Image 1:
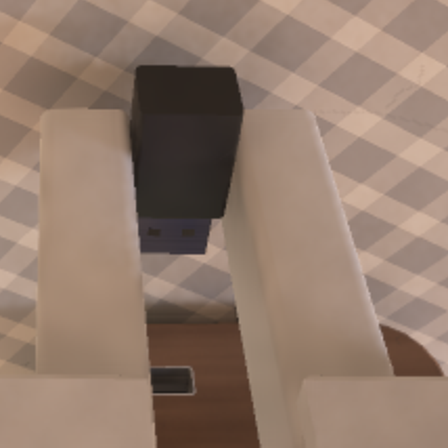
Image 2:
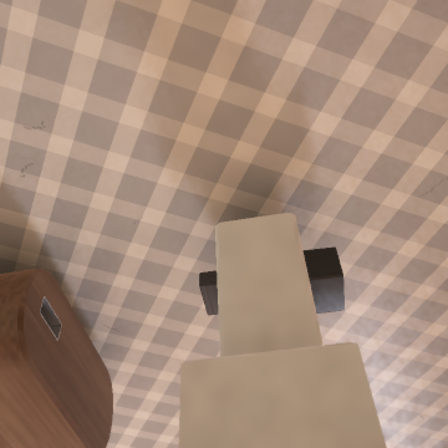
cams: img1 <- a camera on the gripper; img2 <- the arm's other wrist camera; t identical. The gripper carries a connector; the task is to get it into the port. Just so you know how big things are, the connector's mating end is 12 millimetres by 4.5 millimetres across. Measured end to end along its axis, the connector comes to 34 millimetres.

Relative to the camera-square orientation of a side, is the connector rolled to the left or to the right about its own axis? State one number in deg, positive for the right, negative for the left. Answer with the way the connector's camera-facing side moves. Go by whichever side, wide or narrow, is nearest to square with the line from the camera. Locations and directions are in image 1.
12

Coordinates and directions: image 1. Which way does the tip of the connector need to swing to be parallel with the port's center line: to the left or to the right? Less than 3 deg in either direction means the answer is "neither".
neither

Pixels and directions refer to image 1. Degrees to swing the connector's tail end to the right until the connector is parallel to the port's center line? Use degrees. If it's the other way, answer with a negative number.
-2

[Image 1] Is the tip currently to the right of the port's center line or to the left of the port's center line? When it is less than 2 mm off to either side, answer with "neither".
neither

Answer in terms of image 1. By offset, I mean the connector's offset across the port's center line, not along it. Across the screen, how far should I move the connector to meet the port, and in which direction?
0.7 mm to the right
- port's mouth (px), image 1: [159, 380]
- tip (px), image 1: [166, 242]
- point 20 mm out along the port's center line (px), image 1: [164, 320]
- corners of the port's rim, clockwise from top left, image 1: [126, 368], [190, 368], [193, 393], [127, 393]
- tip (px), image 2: [203, 294]
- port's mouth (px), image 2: [51, 318]
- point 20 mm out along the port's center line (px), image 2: [122, 308]
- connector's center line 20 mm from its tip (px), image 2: [281, 285]
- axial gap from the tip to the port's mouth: 41.9 mm
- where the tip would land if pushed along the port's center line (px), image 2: [50, 316]
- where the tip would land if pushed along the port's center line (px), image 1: [156, 379]
